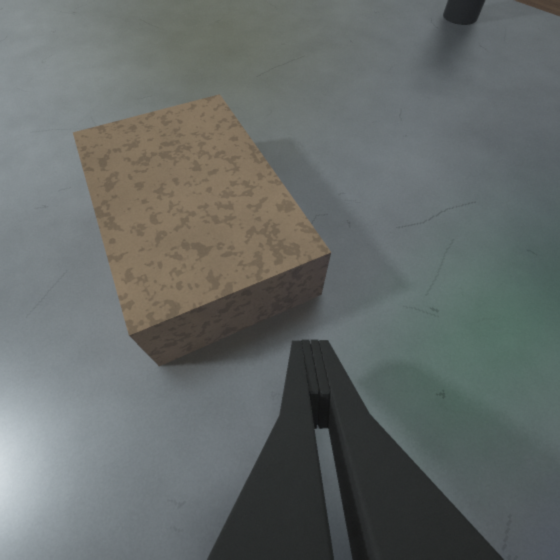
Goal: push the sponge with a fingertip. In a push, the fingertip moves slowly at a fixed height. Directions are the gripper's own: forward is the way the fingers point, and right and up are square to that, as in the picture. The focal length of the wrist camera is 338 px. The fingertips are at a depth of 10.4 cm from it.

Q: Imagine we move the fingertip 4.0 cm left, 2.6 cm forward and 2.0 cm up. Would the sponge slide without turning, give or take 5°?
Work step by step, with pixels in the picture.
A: The push goes from [309, 354] to [193, 266].
In the picture, it goes mostly left.
The center of mass is at [193, 211]. Projected to the push's height, it's at [189, 197].
The push's line passes below the center of mass.
Pushing left, below the center of mass, turns it clockwise.
Answer: No.
